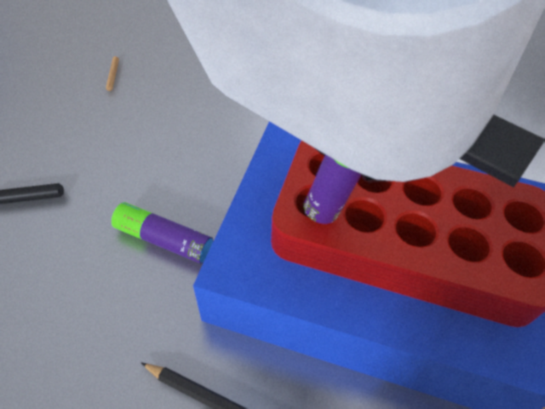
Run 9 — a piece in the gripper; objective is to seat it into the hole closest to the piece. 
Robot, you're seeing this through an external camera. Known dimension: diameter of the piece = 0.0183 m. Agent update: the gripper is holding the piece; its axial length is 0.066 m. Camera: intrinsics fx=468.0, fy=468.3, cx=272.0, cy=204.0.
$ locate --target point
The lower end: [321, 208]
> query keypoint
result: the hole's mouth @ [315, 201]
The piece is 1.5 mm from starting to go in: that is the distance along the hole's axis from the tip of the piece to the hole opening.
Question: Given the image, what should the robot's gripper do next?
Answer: Tilt the piece's upper end 9.5° left, pivoting on its lower end. Move the piece 4 mm left and 5 mm away from the camera. Then guide it straight in.
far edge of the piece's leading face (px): [323, 195]
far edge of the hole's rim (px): [318, 186]
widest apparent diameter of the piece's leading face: 36 px
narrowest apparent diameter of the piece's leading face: 28 px
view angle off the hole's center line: 37.0°
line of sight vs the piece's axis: 39.1°
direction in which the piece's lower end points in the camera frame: [-0.20, 0.57, 0.80]
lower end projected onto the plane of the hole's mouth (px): [321, 210]
